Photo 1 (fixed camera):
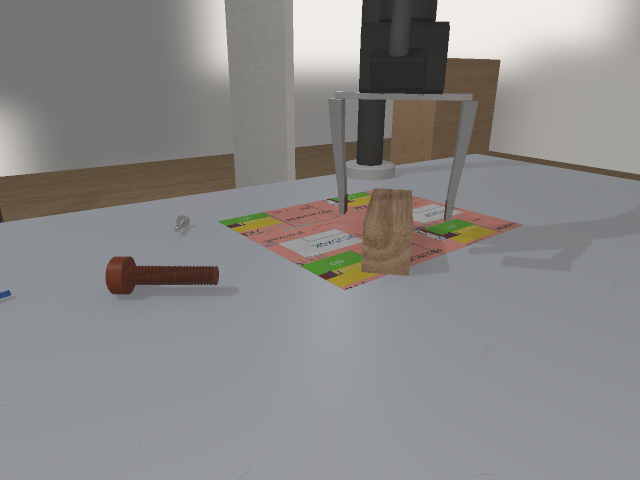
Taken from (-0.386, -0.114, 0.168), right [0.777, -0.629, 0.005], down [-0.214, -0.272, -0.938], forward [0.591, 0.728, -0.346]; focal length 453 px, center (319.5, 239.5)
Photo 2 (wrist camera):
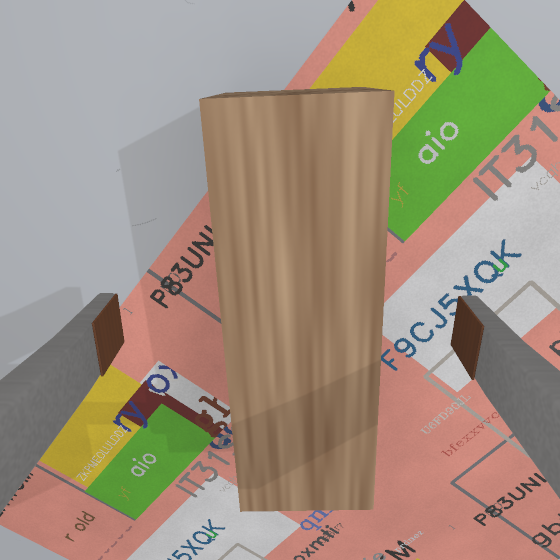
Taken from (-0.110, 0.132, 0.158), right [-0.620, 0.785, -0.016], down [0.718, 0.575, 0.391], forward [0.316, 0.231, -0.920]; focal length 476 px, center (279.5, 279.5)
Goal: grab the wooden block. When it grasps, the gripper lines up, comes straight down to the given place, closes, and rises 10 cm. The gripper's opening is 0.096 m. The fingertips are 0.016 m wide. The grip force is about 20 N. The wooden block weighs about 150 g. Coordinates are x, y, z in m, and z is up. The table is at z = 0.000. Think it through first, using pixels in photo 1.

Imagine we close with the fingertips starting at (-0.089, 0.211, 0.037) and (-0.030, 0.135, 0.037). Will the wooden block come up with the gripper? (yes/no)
Open fingertips: (345, 211) and (443, 218)
Their height above the table: 0.037 m
Way in: clear.
The fingers overlap it by 0.011 m from their tips.
Width at the pads: 0.042 m
Once gripped, the pads press on it head-on.
Weight: about 150 g
Center of mass: (389, 227), 0.001 m horizontally from the middle of where it's gripped
The pads can hold that.
Answer: yes
